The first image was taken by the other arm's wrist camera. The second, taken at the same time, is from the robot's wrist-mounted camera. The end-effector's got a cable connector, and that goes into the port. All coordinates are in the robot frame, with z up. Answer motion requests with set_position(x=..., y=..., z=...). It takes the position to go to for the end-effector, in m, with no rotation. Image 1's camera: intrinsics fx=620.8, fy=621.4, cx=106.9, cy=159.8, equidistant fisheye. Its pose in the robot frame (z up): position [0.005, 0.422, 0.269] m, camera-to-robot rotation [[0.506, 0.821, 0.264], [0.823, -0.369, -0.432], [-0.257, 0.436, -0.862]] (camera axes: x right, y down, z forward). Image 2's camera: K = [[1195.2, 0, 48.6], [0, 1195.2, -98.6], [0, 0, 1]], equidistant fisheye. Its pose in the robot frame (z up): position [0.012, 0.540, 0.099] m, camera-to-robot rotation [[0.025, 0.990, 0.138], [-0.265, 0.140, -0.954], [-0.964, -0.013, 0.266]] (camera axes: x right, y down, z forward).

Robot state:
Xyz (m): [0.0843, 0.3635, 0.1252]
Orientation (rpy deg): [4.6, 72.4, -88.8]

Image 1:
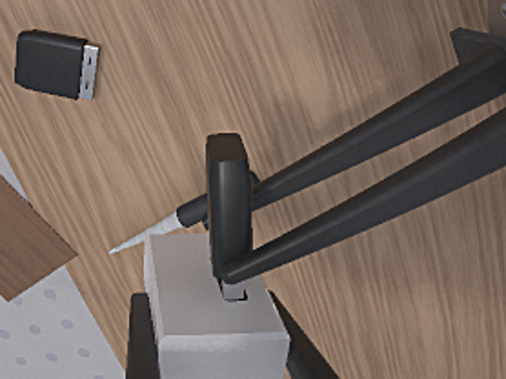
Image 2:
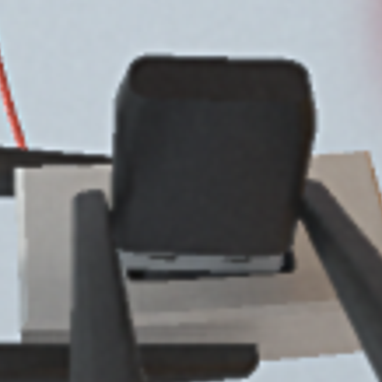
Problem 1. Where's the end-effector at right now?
[0.0843, 0.3635, 0.1252]
